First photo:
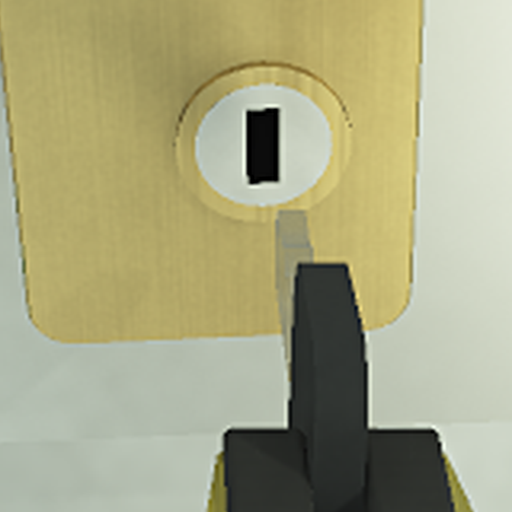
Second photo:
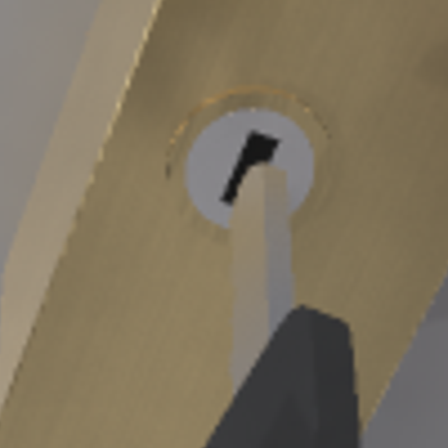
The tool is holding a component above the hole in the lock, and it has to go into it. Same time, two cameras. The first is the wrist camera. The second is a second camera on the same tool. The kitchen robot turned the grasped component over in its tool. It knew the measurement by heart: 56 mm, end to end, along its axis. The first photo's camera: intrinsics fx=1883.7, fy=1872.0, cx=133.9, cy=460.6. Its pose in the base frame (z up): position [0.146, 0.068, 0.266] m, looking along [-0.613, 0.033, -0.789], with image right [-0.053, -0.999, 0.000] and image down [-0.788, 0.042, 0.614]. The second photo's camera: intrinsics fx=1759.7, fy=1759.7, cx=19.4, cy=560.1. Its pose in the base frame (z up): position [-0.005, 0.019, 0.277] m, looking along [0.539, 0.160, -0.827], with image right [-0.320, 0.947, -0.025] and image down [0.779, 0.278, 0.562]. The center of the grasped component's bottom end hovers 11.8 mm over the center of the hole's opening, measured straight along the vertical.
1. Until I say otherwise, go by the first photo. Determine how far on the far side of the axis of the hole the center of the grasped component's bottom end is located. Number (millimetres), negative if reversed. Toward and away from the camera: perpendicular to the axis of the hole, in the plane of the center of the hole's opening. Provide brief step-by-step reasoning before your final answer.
The first photo: tip at (288, 234), hole at (263, 146)
The second photo: tip at (256, 181), hole at (249, 171)
Let g be the gap along the axis, d the offset away from the first photo's camera, and s the offset to the right in the first photo
s ≈ 1.4 mm
In the first photo it looks 8.6 mm out along the axis: 0.48 g + 0.88 d - 0.01 s = 8.6
In the second photo it looks 1.1 mm out along the axis: 0.38 g - 0.81 d - 0.45 s = 1.1
Solving: g = 11.8 mm, d = 3.4 mm
=> 3.4
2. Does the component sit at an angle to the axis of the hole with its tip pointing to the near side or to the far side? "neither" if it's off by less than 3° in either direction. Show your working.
If it were straight, the component would be seen about 31° from end-on
It's seen about 21° from end-on
Its back end leans 31 - 21 = 10° to the near side, so its tip points to the far side
=> far side
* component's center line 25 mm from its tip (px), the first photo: (305, 338)
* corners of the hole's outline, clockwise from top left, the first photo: (245, 109), (279, 107), (280, 182), (247, 184)
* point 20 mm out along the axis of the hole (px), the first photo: (275, 251)
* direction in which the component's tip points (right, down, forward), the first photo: [0.01, -0.46, 0.89]
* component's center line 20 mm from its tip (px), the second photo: (260, 300)
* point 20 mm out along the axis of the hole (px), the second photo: (267, 249)
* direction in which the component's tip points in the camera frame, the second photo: [0.08, -0.70, 0.71]
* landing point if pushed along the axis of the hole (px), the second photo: (246, 138)
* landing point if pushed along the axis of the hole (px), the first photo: (280, 174)
